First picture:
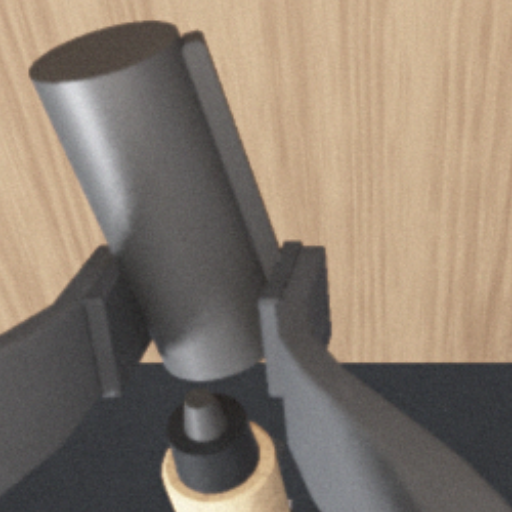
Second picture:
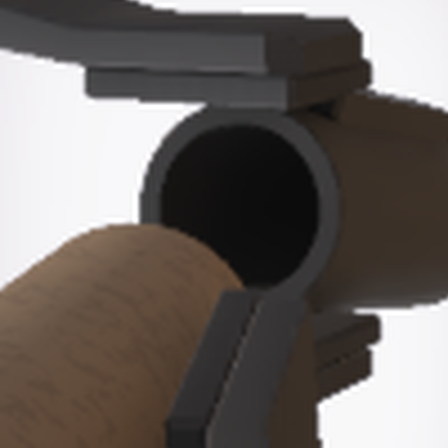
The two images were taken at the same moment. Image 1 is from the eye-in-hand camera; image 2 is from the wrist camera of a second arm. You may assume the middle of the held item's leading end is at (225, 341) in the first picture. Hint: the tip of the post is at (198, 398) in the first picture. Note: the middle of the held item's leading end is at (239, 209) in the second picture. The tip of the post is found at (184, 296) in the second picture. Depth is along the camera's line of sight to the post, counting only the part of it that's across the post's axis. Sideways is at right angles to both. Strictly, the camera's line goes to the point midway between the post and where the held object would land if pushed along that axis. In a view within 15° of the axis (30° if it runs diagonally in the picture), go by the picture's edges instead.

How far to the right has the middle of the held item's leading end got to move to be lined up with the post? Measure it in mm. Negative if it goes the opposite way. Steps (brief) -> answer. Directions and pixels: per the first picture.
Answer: Leading end at (225, 341), post at (198, 398)
Gap along the axis ≈ 8.5 mm
Pushed straight on, it lands at (237, 383)
Its miss has a component of 41.7 px to the right
Scale that way ≈ 7.88 px/mm
Offset = 41.7 / 7.88 = 5.3 mm
Answer: -5.3

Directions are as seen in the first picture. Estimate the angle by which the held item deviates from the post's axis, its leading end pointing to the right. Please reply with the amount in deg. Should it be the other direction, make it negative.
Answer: 5

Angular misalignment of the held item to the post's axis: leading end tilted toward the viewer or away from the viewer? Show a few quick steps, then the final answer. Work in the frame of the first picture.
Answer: If it were straight, the held item would be seen about 43° from end-on
It's seen about 58° from end-on
Its back end leans 58 - 43 = 15° away from the viewer, so its leading end points toward the viewer
Answer: Toward
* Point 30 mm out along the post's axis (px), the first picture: (143, 230)
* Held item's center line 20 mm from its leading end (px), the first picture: (169, 206)
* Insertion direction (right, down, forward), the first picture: [-0.02, 0.67, 0.74]
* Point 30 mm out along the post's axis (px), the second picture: (259, 221)
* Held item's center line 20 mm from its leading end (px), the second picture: (335, 214)
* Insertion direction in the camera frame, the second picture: [0.00, 0.26, -0.96]
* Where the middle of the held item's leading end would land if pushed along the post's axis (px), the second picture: (216, 229)

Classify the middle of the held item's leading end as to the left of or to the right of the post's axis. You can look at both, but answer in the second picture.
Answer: Right
